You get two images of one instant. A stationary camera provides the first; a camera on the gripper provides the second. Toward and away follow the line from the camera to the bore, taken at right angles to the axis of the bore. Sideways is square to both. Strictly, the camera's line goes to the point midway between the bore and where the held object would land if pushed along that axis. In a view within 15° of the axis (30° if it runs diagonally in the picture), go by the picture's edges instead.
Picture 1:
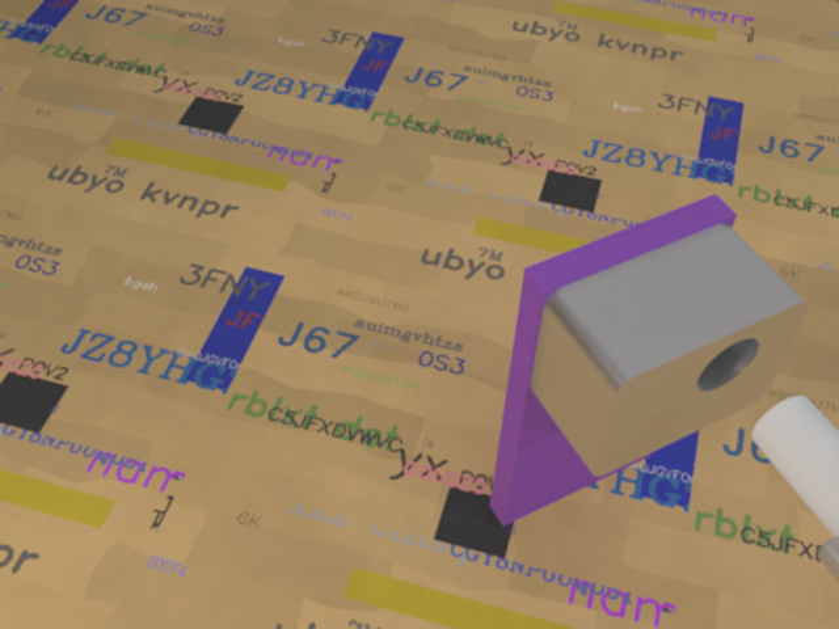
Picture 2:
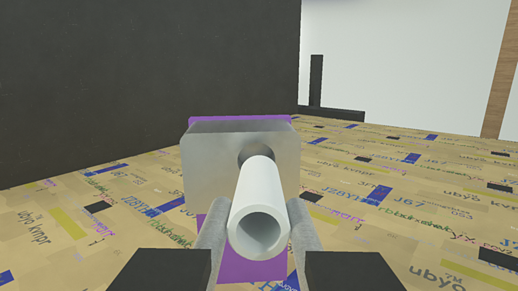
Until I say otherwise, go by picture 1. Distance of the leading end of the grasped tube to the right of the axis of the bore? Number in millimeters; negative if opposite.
1
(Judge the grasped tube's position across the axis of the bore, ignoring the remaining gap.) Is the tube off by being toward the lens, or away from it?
Toward the lens, 1 mm.
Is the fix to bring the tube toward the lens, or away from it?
Away from the lens, 1 mm.
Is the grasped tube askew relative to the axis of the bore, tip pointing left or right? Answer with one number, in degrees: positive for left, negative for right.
-0.5
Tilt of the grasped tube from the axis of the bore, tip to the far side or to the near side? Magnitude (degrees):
Far side, 7.0°
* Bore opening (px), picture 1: (728, 365)
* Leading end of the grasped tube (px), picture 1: (780, 420)
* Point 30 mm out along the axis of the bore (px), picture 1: (782, 426)
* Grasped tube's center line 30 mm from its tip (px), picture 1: (837, 484)
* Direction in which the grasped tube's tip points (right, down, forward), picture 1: [-0.40, -0.65, 0.65]
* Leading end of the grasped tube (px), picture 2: (259, 173)
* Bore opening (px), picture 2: (256, 160)
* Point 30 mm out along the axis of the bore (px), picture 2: (259, 177)
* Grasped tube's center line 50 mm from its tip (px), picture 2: (258, 206)
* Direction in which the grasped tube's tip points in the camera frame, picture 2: [0.01, -0.20, 0.98]
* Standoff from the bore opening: 28 mm
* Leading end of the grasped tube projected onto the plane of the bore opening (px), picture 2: (256, 158)
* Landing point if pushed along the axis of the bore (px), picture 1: (729, 362)
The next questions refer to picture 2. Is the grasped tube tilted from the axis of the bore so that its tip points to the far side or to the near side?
Far side
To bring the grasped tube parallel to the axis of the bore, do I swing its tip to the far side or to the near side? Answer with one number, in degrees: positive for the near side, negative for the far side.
6.1
